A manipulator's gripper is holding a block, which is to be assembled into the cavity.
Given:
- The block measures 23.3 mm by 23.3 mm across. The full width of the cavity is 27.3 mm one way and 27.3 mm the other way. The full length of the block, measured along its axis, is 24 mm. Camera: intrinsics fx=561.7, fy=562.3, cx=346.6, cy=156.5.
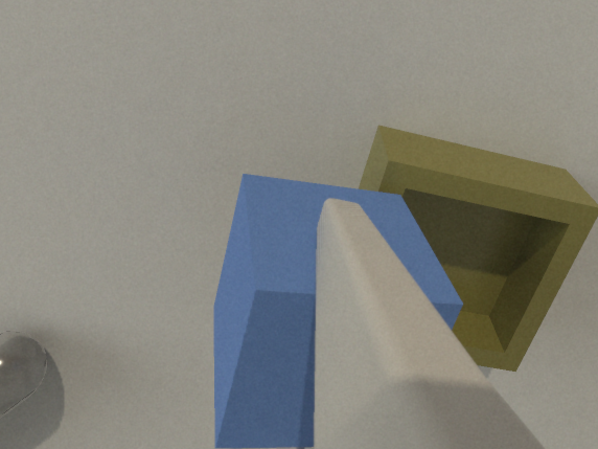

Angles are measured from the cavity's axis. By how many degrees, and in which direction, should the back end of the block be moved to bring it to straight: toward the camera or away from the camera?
4°, toward the camera
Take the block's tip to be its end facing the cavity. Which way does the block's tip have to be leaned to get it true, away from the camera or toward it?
Away
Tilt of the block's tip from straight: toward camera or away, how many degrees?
Toward, 4°
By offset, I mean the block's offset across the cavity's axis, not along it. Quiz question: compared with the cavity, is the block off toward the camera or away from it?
Toward it
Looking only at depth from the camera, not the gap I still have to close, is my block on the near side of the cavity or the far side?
It's on the near side.
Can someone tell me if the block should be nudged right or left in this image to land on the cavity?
It should be nudged right.
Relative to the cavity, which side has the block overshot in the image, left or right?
Left
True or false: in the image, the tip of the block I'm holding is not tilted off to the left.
False
